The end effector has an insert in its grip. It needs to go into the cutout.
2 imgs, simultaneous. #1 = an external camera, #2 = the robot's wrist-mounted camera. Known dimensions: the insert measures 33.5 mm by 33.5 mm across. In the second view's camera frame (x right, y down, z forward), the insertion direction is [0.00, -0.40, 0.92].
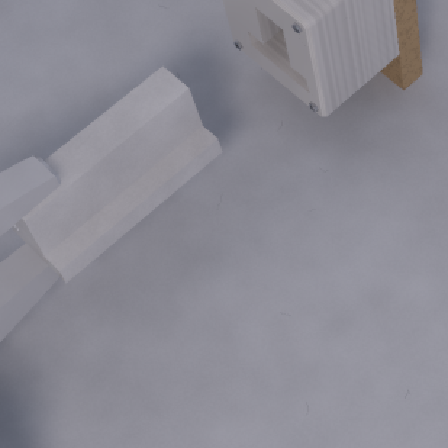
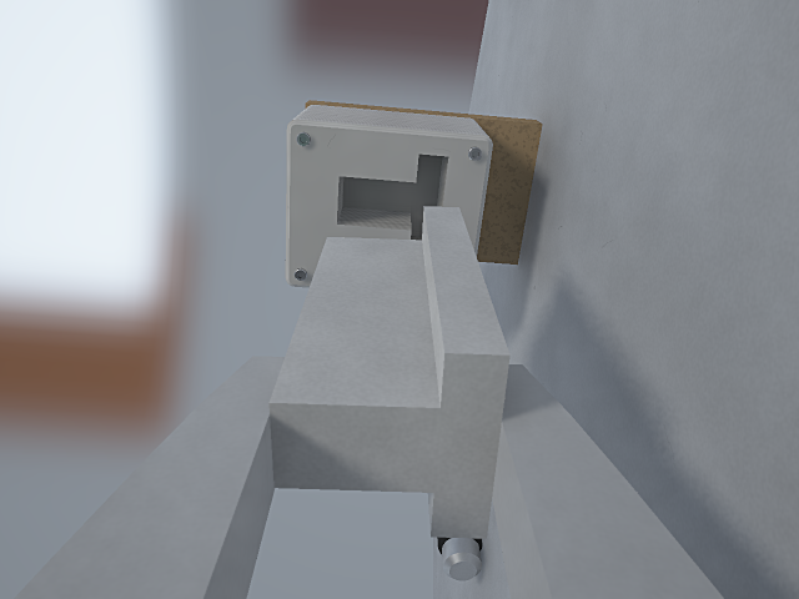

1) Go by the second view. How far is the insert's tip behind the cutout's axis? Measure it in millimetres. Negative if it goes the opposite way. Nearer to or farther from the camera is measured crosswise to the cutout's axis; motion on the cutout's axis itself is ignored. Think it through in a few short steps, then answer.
The second view: leading end at (391,267), cutout at (390,204)
The first view: leading end at (185,103), cutout at (274,44)
Let g be the gap along the axis, d the offset away from the second view's camera, and s the offset to the right in the second view
s ≈ 1.0 mm
In the second view it looks 16.1 mm out along the axis: 0.26 g + 0.97 d - 0.01 s = 16.1
In the first view it looks 40.1 mm out along the axis: 0.95 g + 0.18 d + 0.26 s = 40.1
Solving: g = 40.9 mm, d = 5.7 mm
Answer: 5.7
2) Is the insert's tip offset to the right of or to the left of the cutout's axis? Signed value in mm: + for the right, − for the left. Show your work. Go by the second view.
Leading end at (391,267), cutout at (390,204)
Gap along the axis ≈ 40.9 mm
Pushed straight in, it lands at (392,222)
Its miss has a component of 3.0 px to the right
Scale that way ≈ 3.09 px/mm
Offset = 3.0 / 3.09 = 1.0 mm
Answer: 1.0
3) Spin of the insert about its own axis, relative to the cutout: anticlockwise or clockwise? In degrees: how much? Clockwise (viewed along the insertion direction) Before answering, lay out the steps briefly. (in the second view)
Across its leading end, its midline runs from (327,264) to (454,269)
Matched to the cutout, that would run from (327,262) to (454,272)
So it's rolled about 3° anticlockwise
Answer: anticlockwise, 3 degrees
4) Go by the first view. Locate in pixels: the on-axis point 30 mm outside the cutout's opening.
(216,91)
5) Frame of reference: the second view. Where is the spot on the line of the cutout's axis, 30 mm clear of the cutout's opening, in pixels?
(388,233)
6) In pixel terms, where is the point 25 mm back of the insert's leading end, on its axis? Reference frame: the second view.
(389,306)
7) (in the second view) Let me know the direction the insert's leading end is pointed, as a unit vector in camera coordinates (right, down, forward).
[0.00, -0.40, 0.92]
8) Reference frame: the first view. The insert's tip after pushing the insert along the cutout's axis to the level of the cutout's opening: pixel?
(265,37)
